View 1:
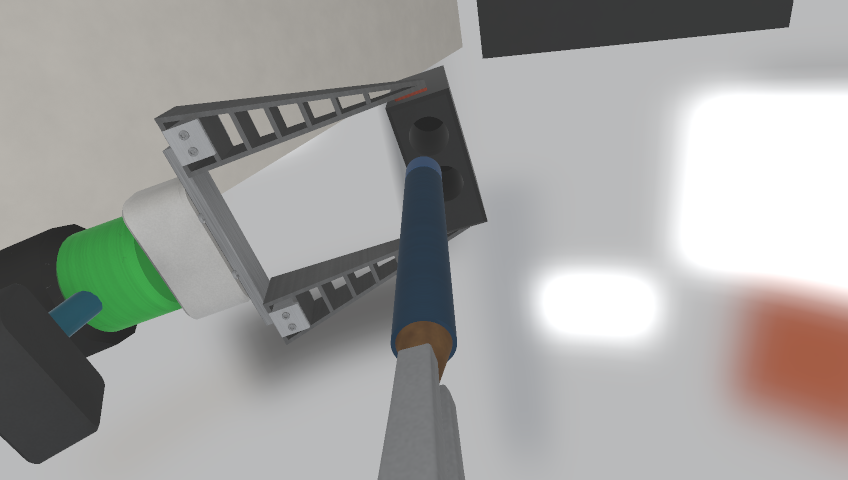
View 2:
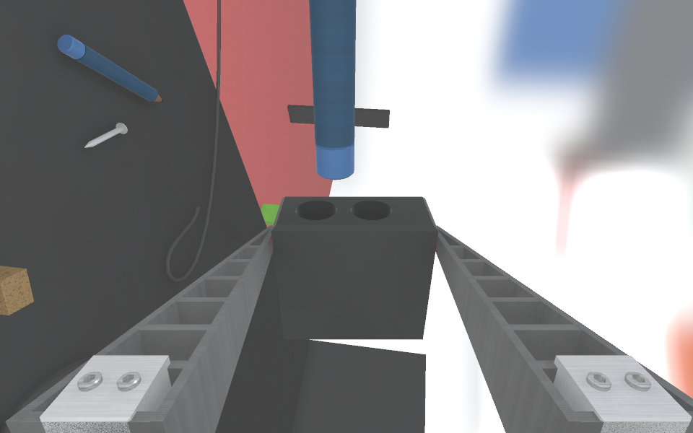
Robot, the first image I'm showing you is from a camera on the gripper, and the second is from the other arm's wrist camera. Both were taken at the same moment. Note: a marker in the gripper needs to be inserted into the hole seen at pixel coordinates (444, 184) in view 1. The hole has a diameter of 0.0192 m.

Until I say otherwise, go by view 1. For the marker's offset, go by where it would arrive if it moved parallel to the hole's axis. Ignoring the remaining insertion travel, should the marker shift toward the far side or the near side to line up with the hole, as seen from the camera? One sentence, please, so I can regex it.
It should shift toward the far side.
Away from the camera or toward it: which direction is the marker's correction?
Away from the camera.
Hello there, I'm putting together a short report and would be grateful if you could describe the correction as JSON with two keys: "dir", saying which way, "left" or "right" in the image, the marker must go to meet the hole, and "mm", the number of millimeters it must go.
{"dir": "right", "mm": 9.6}
